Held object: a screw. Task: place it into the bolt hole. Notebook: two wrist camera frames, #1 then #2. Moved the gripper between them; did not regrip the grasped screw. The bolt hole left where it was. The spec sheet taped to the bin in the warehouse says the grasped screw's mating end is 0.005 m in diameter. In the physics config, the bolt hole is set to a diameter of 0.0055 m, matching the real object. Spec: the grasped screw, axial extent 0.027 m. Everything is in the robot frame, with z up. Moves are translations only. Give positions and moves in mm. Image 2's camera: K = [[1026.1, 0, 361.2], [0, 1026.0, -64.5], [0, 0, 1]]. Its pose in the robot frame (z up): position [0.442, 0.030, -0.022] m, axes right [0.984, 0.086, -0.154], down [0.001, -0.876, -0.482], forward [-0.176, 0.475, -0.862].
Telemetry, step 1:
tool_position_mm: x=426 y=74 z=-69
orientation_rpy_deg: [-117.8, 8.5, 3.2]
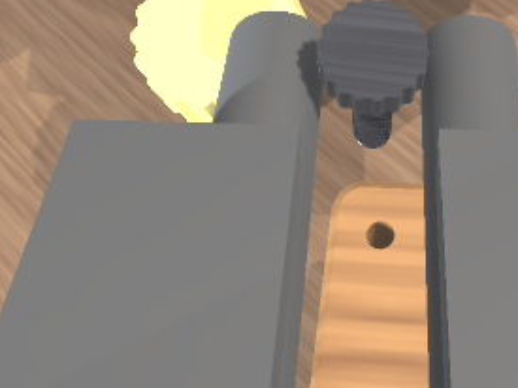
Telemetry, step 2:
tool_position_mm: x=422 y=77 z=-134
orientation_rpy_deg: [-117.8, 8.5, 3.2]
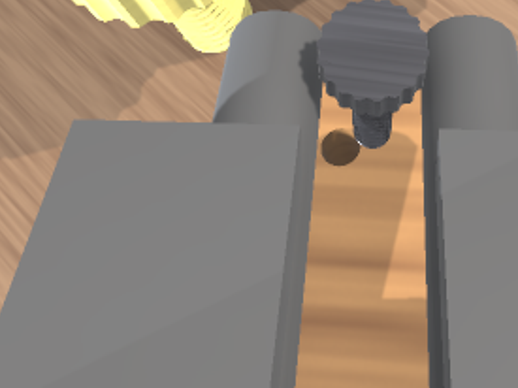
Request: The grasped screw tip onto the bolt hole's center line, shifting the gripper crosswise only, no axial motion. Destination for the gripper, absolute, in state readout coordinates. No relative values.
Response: x=417 y=77 z=-134
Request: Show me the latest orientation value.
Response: [-117.8, 8.5, 3.2]
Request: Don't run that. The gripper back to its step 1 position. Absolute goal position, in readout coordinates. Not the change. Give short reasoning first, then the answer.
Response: Now at x=422 y=77 z=-134
Move by x=4 y=-3 z=65
x: 422 + 4 = 426
y: 77 - 3 = 74
z: -134 + 65 = -69
=> x=426 y=74 z=-69
